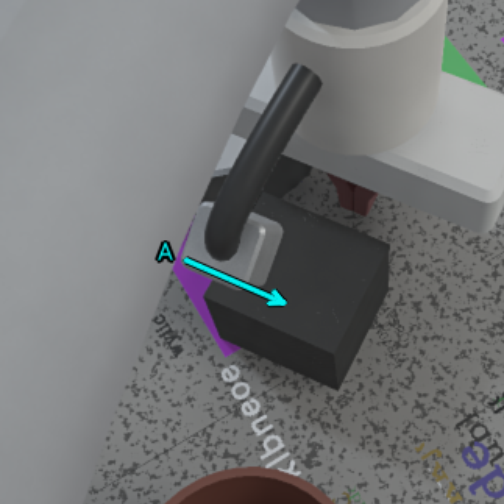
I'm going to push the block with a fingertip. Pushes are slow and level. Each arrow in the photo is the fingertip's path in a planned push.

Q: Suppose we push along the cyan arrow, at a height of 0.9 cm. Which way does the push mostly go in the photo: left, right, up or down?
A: right

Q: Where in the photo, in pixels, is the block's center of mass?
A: (301, 293)

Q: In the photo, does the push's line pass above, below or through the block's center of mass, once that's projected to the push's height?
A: Through it

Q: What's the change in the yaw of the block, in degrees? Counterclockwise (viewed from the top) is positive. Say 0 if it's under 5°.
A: 0
